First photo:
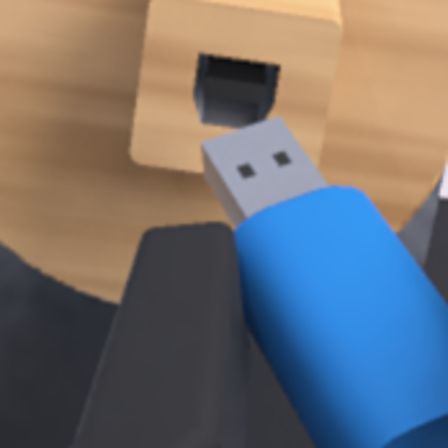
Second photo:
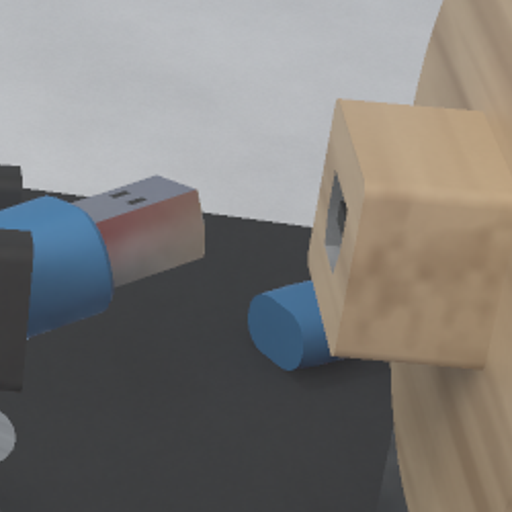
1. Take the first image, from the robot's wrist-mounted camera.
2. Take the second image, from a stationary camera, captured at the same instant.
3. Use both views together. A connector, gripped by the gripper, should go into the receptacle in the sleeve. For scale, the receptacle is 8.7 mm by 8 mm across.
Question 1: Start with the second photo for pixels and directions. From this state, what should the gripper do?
Tilt the connector's tail end 21.5° up in the image and 19.6° away from the camera, pivoting on its tip. Turn it 15.1° clockwise, as seen from its tail end. Move the connector 1.1 mm away from the camera. Then guide it straight in.
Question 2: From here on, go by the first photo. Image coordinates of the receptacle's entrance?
(234, 93)
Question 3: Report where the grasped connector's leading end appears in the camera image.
(241, 156)
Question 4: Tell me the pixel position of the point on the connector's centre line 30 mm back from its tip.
(392, 389)
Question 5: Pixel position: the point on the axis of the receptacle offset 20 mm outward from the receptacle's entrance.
(227, 179)
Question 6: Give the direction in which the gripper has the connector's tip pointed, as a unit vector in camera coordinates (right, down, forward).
[-0.41, -0.53, 0.74]
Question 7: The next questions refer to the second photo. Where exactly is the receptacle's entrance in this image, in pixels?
(334, 224)
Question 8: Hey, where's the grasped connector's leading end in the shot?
(185, 216)
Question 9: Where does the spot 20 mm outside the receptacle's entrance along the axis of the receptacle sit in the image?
(134, 206)
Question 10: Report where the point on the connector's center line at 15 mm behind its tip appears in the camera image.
(51, 260)
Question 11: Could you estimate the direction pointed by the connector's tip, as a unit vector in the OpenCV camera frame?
[0.91, -0.27, 0.32]
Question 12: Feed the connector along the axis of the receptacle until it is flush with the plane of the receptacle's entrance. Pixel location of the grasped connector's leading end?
(336, 229)
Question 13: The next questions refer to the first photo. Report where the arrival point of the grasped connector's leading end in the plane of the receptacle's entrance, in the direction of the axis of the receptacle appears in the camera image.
(245, 94)
